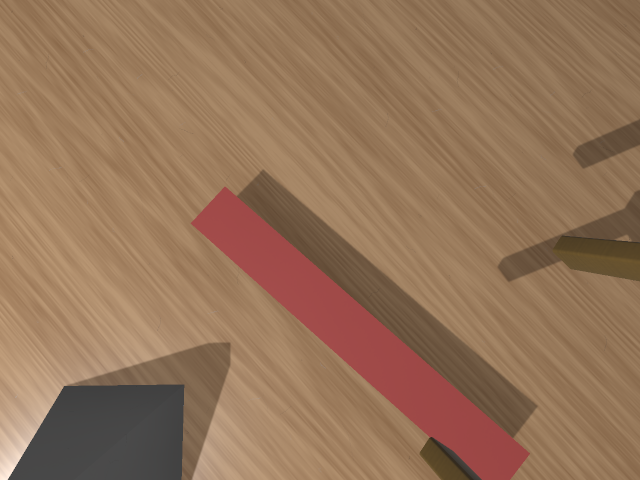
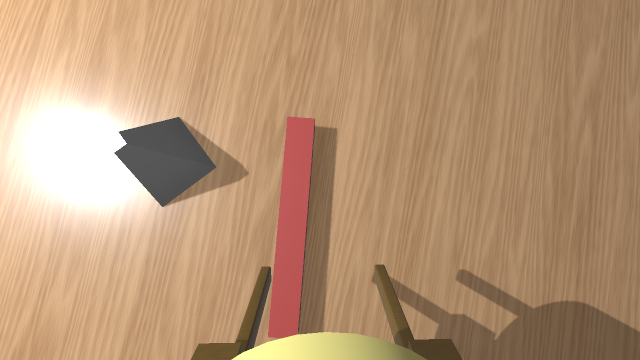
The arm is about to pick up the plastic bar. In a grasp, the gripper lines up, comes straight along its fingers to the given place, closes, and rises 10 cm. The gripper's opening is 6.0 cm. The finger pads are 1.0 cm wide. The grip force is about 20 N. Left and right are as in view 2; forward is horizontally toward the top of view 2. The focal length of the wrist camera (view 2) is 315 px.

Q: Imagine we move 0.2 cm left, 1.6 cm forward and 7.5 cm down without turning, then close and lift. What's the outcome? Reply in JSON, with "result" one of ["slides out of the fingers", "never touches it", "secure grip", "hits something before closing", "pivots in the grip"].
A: {"result": "hits something before closing"}
